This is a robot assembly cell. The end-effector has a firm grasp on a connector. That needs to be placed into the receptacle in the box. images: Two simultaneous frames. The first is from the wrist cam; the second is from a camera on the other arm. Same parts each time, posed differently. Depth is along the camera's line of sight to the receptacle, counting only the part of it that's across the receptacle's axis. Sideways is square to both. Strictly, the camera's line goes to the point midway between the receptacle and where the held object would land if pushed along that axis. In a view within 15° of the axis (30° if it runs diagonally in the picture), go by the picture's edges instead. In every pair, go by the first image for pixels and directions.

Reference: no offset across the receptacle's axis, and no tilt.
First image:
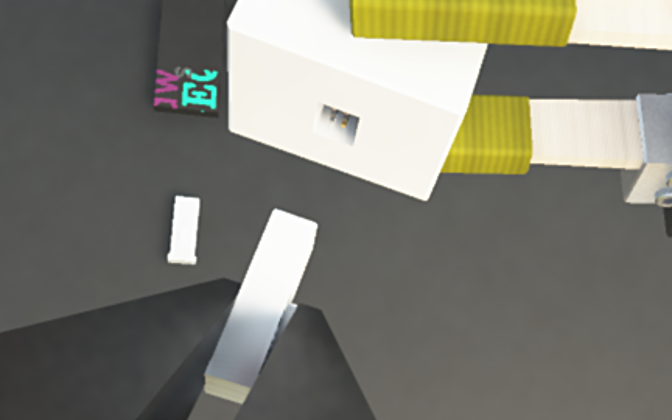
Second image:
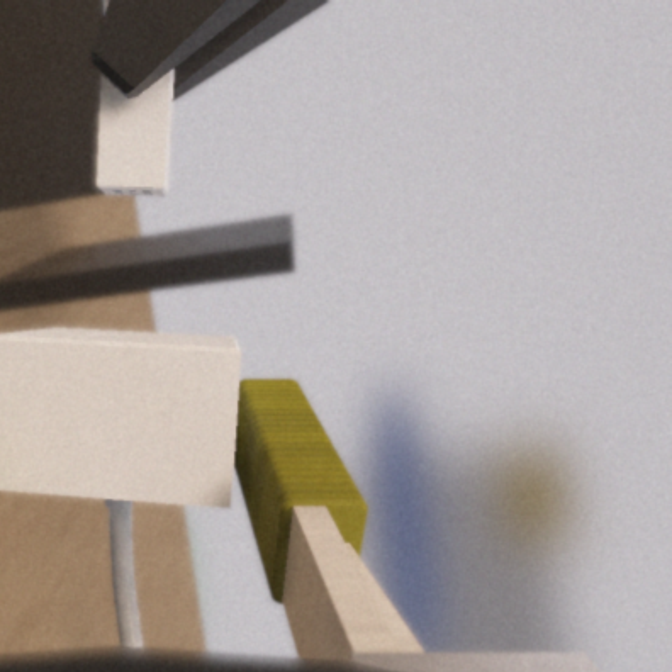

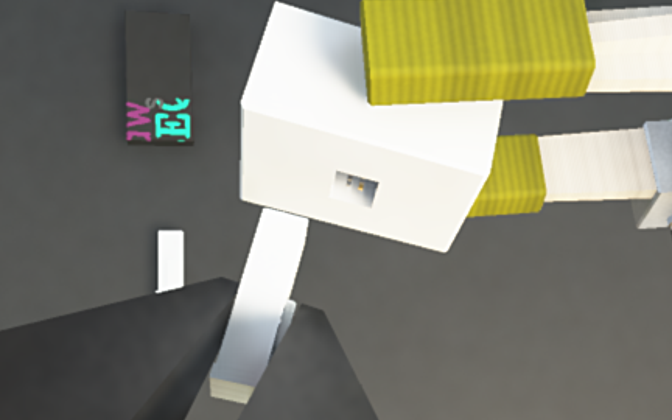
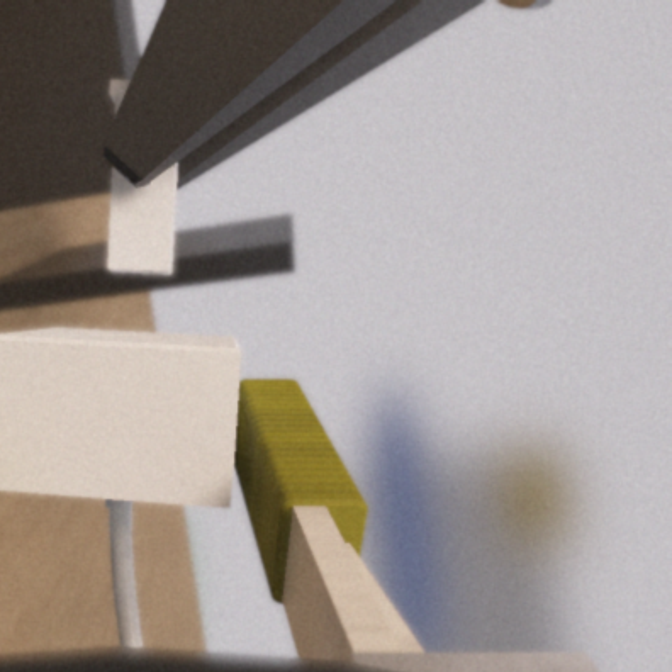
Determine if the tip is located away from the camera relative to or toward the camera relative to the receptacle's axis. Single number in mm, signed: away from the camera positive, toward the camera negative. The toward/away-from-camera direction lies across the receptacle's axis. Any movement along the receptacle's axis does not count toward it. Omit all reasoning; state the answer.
-0.3
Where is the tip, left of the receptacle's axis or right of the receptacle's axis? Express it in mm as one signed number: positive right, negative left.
-8.6
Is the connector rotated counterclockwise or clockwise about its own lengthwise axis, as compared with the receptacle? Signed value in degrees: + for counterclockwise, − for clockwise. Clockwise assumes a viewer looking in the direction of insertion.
0.0
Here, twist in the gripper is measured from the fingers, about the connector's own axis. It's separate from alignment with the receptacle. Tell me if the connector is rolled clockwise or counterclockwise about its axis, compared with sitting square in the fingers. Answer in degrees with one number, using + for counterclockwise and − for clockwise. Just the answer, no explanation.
0.0
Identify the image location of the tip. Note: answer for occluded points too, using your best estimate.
x=285, y=225
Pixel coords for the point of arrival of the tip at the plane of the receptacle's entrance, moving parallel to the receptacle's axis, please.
x=300, y=173
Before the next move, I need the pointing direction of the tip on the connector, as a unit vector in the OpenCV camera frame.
[0.14, -0.89, 0.43]
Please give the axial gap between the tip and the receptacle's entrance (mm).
9.1 mm

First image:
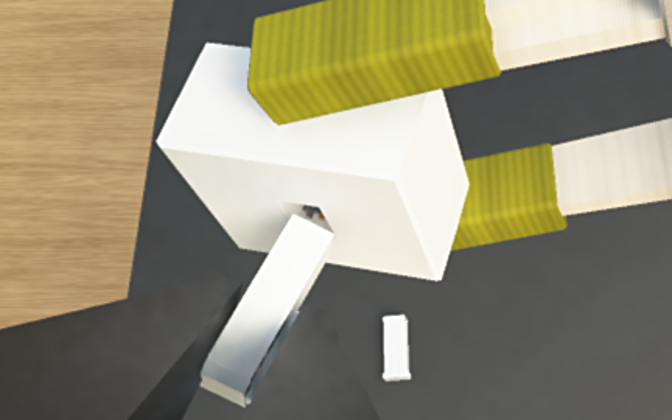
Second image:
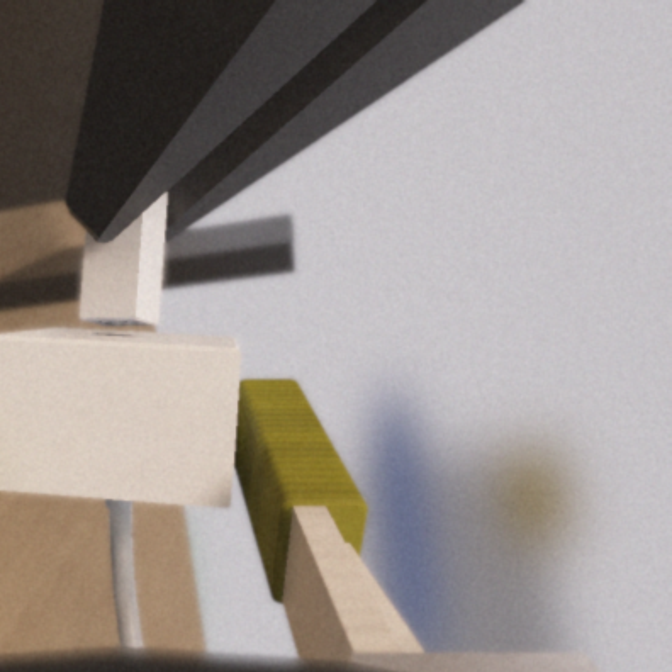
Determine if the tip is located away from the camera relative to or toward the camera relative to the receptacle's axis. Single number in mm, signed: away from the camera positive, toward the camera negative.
+0.3
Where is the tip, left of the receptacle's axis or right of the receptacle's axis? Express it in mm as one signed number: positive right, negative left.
+1.5
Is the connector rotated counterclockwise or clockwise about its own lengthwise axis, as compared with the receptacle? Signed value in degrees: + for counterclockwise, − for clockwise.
-23.3
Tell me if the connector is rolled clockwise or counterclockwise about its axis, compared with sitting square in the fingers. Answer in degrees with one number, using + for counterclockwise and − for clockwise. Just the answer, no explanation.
+0.3
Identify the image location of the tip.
x=312, y=234
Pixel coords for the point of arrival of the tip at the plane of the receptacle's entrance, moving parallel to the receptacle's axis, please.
x=316, y=224
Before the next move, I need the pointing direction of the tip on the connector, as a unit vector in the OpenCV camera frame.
[0.38, -0.83, 0.41]
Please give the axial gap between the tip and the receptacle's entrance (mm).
1.7 mm

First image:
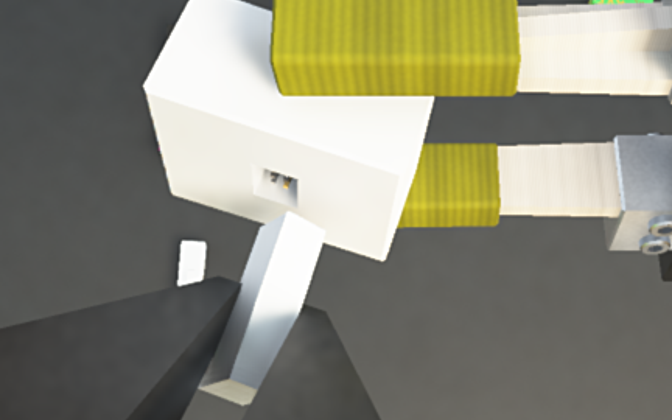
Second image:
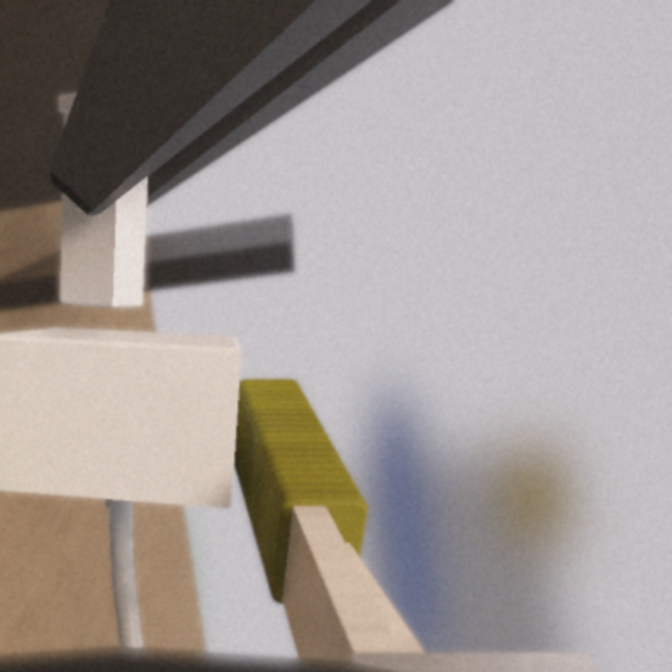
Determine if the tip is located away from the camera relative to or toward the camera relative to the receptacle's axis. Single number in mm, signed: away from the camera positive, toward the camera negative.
+2.3
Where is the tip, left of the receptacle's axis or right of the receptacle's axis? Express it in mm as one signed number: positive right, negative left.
+4.7
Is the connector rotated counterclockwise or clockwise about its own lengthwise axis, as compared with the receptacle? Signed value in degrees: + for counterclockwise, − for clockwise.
-28.6
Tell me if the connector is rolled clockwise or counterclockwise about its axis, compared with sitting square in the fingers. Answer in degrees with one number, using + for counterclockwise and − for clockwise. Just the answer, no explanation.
-25.2
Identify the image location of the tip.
x=293, y=227
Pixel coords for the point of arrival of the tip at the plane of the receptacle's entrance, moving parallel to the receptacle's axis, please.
x=302, y=205
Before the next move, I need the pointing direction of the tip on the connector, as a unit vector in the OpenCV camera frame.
[0.19, -0.88, 0.44]
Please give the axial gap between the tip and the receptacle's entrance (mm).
4.1 mm
